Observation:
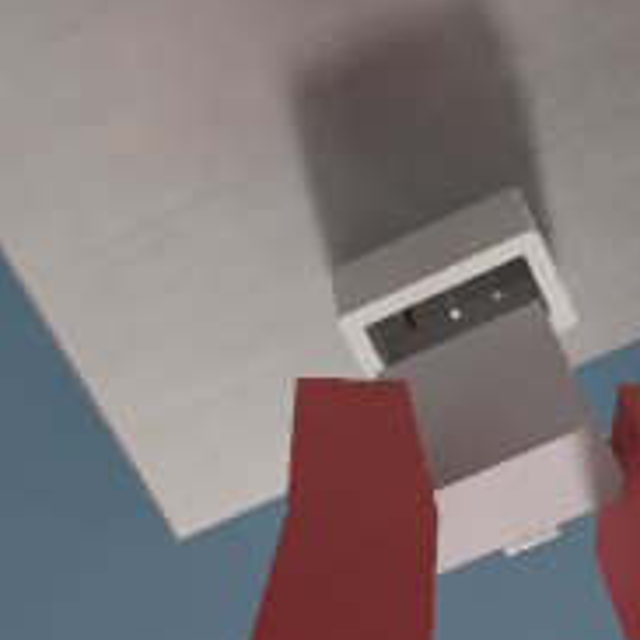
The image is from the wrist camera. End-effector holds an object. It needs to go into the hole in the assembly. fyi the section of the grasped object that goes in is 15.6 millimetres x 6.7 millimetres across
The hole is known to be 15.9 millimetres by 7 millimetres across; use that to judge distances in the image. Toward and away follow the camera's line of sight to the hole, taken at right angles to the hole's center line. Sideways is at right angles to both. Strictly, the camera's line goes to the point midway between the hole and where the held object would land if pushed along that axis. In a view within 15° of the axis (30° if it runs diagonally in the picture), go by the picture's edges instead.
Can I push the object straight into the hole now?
Yes. It's lined up and straight, so slide it straight in.
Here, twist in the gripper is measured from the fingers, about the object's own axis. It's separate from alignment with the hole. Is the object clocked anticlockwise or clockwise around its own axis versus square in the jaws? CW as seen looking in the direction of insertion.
Anticlockwise
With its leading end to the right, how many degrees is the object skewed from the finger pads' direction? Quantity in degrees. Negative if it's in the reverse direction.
0
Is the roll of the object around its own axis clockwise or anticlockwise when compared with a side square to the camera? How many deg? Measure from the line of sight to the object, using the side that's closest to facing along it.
Anticlockwise, 9 deg
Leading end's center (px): (471, 364)
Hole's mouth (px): (457, 321)
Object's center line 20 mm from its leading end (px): (505, 479)
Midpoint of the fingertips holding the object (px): (502, 467)
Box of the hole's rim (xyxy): [362, 253, 553, 386]
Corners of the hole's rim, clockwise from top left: (362, 327), (523, 253), (553, 315), (394, 386)
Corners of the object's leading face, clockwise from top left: (374, 371), (539, 297), (568, 358), (405, 429)
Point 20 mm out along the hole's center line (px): (489, 426)
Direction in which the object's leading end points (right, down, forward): [0.04, -0.50, 0.87]
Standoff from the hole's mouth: 8.6 mm
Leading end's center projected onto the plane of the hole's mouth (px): (457, 321)
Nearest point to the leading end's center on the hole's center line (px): (470, 364)
